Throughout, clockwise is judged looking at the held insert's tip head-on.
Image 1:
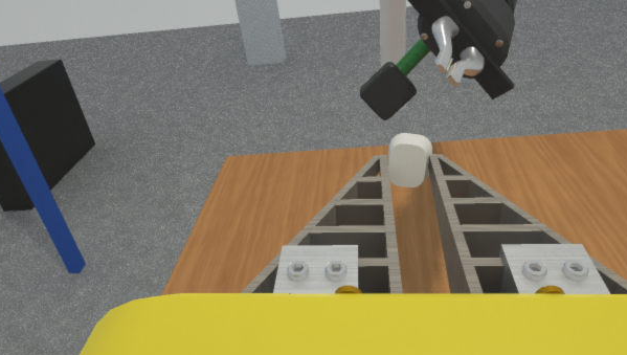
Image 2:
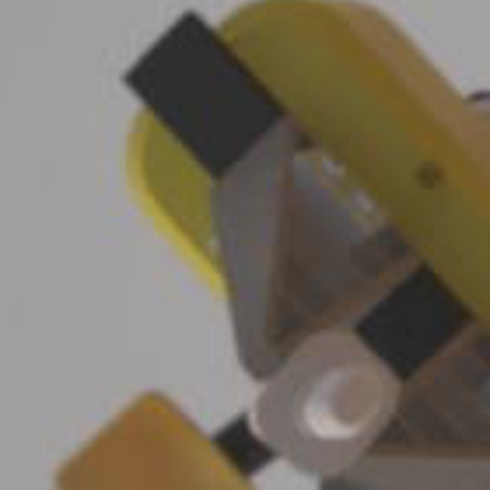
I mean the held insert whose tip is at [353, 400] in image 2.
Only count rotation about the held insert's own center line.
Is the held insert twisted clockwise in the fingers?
no

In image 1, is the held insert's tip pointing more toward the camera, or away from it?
away
